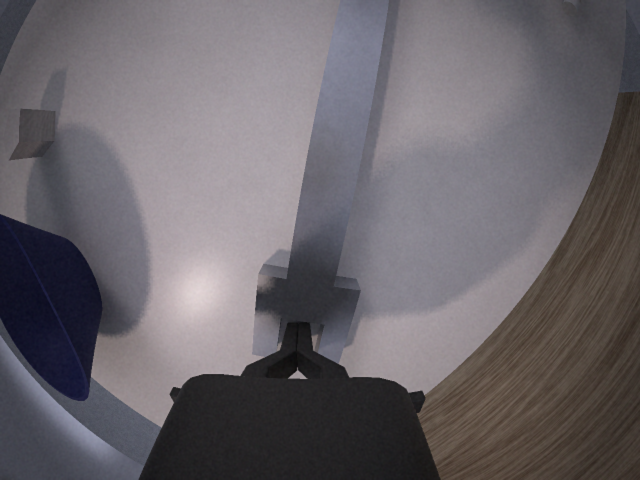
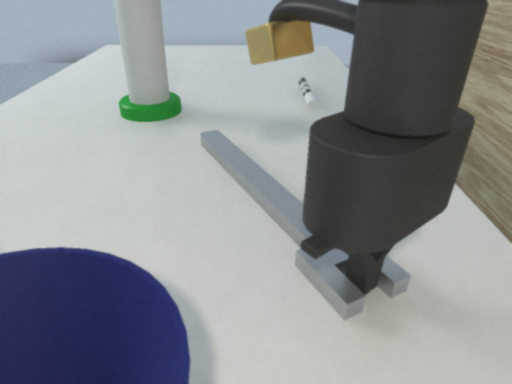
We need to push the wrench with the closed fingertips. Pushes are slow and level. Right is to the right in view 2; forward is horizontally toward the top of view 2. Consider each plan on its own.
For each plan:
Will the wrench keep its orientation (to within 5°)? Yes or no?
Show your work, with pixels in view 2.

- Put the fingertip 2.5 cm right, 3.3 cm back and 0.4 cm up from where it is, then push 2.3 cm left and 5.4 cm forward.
Center of mass: [274, 198]
Path: [417, 318] to [357, 257]
Looking along the push, its line passes 2.0 cm right of the center of mass.
The fingertip meets that side 44° from head-on, so it slides along it, and the force ends up near the center of mass.
Answer: Yes

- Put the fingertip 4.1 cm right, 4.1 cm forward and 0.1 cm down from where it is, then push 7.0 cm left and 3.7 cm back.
Center of mass: [274, 198]
Path: [400, 246] to [316, 280]
Looking along the push, its line passes 10.1 cm left of the center of mass.
Pushing on the left turns it clockwise.
Answer: No

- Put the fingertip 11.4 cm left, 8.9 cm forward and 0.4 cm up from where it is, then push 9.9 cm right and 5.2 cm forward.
Center of mass: [274, 198]
Path: [208, 205] to [312, 177]
Looking along the push, its line passes 1.4 cm left of the center of mass.
Pushing on the left turns it clockwise.
Answer: No
